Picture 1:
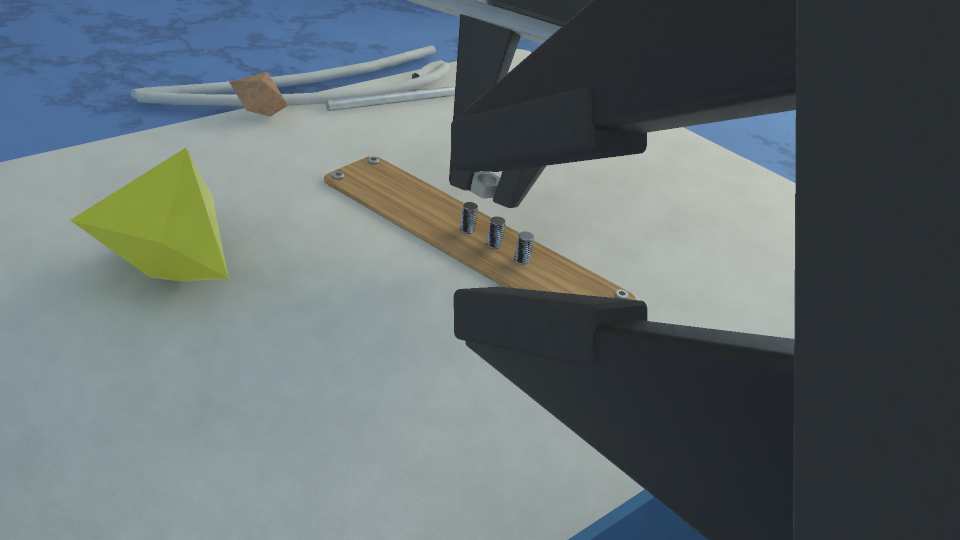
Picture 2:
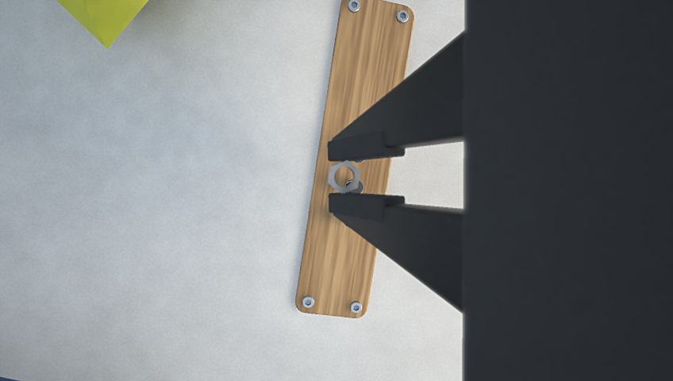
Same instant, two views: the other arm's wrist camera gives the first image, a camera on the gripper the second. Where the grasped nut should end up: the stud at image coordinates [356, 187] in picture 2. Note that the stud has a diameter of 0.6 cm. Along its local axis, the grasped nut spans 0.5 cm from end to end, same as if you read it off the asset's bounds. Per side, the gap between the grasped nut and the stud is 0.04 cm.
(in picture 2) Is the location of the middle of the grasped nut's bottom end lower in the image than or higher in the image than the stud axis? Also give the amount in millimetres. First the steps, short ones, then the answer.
Leading end at (342, 176), stud at (356, 187)
Gap along the axis ≈ 14.1 mm
Pushed straight on, it lands at (338, 176)
Its miss has a component of 10.7 px toward the top of the picture
Scale that way ≈ 2.59 px/mm
Offset = 10.7 / 2.59 = 4.1 mm
Final answer: 4.1 mm higher
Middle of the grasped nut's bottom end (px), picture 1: (484, 191)
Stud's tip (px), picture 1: (498, 220)
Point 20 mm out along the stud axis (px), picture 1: (506, 173)
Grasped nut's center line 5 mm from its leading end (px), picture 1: (487, 179)
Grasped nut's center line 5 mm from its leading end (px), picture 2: (344, 177)
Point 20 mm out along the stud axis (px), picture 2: (366, 189)
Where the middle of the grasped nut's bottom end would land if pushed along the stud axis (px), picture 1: (479, 224)
